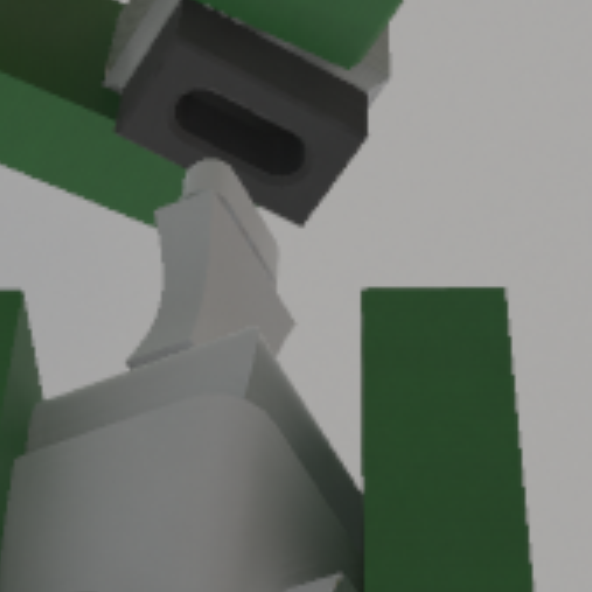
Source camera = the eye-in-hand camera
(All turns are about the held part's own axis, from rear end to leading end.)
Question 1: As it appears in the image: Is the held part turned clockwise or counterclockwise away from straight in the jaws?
Counterclockwise

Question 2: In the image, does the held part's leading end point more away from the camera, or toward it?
Away

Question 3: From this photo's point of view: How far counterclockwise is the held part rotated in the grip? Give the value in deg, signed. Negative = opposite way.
+24.9

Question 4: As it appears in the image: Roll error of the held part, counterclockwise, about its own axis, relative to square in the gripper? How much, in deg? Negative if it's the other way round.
+24.9

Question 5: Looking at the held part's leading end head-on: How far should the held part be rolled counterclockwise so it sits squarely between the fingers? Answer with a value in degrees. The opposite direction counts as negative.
+24.9
